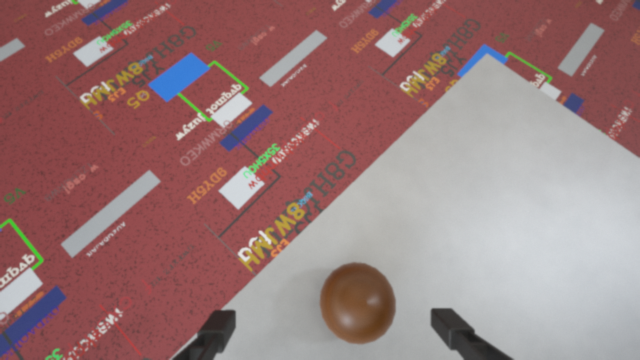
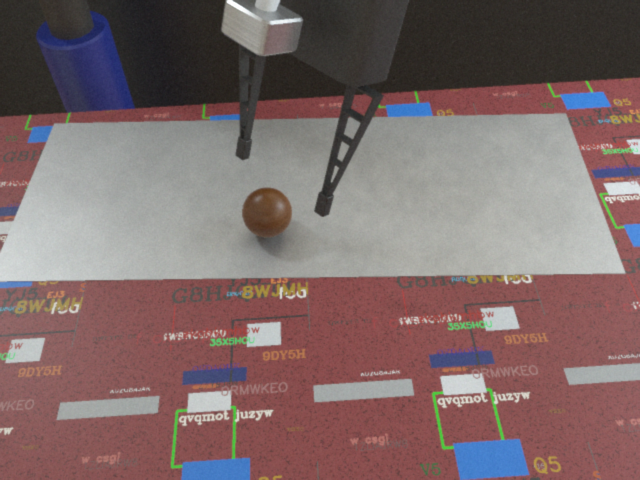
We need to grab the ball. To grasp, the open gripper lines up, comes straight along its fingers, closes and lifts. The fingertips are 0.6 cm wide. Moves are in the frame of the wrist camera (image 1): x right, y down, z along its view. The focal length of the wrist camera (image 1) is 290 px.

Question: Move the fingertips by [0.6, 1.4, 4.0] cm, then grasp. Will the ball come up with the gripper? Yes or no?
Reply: Yes

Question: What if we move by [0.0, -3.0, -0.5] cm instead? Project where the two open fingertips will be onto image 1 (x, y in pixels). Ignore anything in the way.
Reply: [232, 258] and [434, 257]

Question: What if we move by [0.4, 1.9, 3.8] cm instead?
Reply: [261, 321] and [412, 319]

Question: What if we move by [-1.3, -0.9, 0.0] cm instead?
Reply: [207, 300] and [401, 298]

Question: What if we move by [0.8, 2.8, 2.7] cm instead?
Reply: [264, 345] and [425, 343]

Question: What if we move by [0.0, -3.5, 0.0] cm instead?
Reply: [236, 242] and [430, 241]

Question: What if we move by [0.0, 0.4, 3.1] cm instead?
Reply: [252, 300] and [409, 299]
